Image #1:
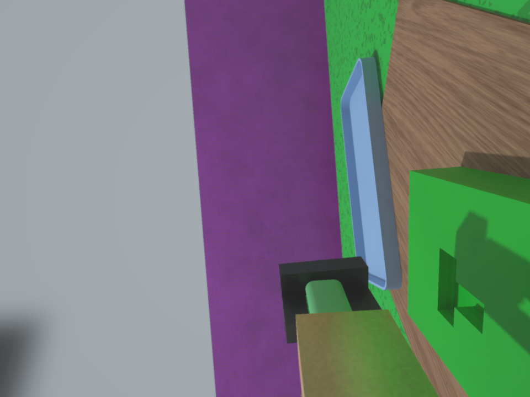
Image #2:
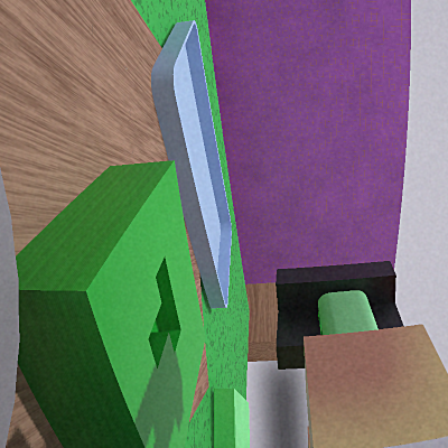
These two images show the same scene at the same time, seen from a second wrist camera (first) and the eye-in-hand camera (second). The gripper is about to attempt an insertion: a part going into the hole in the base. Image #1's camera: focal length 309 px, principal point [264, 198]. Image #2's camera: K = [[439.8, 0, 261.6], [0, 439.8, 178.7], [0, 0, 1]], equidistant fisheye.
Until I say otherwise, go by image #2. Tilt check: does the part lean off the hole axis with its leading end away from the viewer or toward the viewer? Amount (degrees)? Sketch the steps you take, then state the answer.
Leading end at [278, 329]
30 mm back along its center line: [371, 323]
If it were straight, that would be at [370, 322]
The difference has a component of 0.6 px toward the viewer
At about 0.53 px/mm, that's 0.6 / 0.53 = 1.1 mm
Its tail end leans asin(1.1 / 30) = 2° that way, so its leading end points away from the viewer
Answer: away, 2°
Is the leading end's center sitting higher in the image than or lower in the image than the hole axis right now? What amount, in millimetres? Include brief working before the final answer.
Leading end at [278, 329], hole at [163, 322]
Gap along the axis ≈ 38.5 mm
Pushed straight in, it lands at [162, 333]
Its miss has a component of 11.4 px toward the bottom of the picture
Scale that way ≈ 2.93 px/mm
Offset = 11.4 / 2.93 = 3.9 mm
Answer: lower, 3.9 mm
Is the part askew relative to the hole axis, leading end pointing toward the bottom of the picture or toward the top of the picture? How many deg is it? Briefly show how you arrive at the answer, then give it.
Leading end at [278, 329]
30 mm back along its center line: [371, 323]
If it were straight, that would be at [370, 322]
The difference has a component of 1.4 px toward the bottom of the picture
At about 3.04 px/mm, that's 1.4 / 3.04 = 0.5 mm
Its tail end leans asin(0.5 / 30) = 1° that way, so its leading end points toward the top of the picture
Answer: up, 1°
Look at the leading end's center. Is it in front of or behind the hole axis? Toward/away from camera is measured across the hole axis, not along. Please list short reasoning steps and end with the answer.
Image #2: leading end at [278, 329], hole at [163, 322]
Image #1: leading end at [372, 302], hole at [458, 297]
Let g be the gap along the axis, d the offset away from image #2's camera, and s the offset downward in image #2
s ≈ 3.9 mm
In image #2 it looks 36.5 mm out along the axis: 0.96 g + 0.28 d = 36.5
In image #1 it looks 0.1 mm across the axis (down is positive): -0.94 d - 0.35 s = 0.1
Solving: g = 38.5 mm, d = -1.6 mm
Answer: in front
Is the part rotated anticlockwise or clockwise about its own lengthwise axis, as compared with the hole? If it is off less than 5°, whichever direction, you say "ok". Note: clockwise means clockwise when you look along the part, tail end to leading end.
ok
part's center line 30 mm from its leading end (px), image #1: [302, 308]
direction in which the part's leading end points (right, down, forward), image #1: [1.00, -0.10, -0.01]
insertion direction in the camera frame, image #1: [1.00, -0.07, -0.05]
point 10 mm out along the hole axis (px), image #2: [192, 321]
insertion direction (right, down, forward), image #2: [-1.00, 0.07, 0.05]
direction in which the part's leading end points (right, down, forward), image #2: [-0.99, 0.07, 0.09]
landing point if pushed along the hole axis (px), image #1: [463, 297]
